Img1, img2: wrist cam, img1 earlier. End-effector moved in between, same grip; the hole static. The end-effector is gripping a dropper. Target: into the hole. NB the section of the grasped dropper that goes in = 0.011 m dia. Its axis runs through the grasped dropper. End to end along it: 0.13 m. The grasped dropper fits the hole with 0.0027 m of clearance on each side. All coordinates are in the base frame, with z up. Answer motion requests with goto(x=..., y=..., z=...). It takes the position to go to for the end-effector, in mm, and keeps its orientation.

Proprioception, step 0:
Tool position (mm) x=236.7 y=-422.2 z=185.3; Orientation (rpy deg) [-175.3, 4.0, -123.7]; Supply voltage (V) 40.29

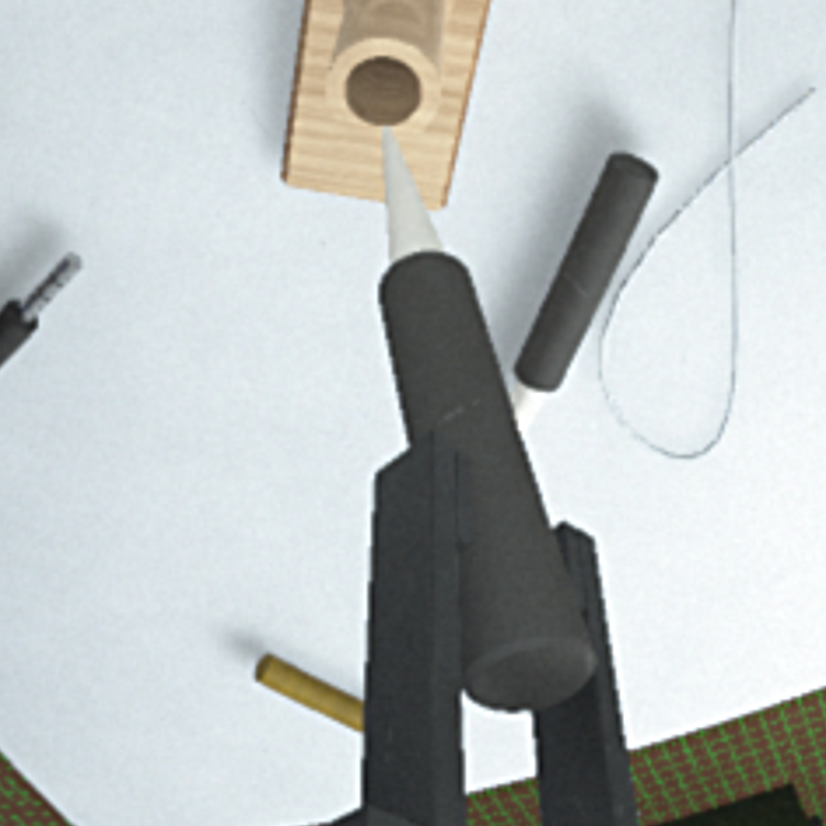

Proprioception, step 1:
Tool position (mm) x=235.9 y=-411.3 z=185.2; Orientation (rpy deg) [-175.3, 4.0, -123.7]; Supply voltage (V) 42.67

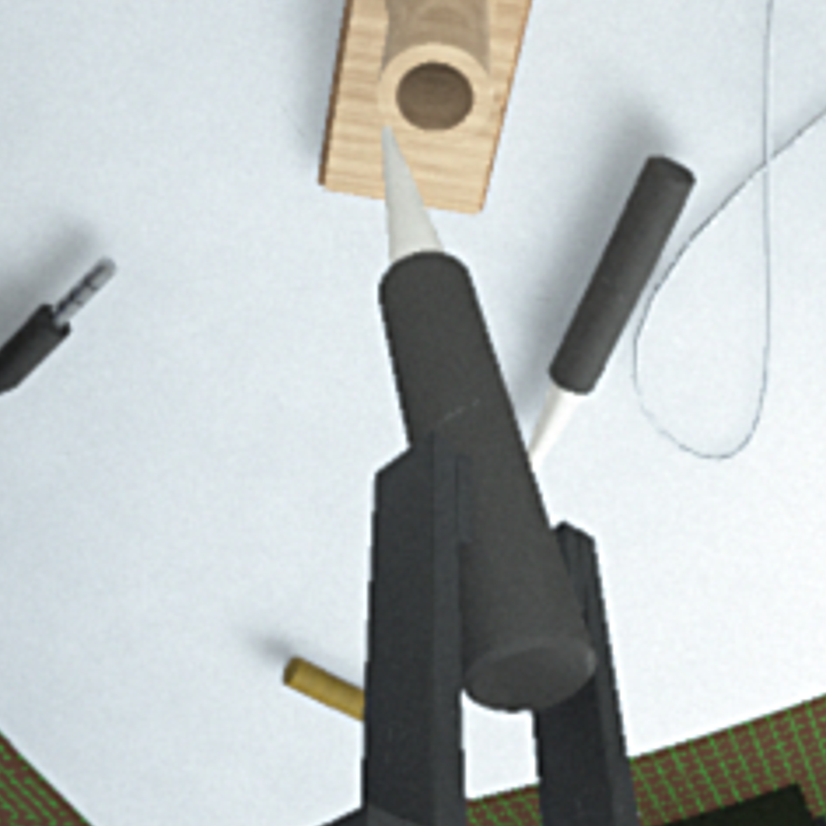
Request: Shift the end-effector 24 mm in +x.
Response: goto(x=259.9, y=-411.3, z=185.2)

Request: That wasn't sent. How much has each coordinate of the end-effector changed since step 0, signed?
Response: x=-0.8 y=10.9 z=-0.1
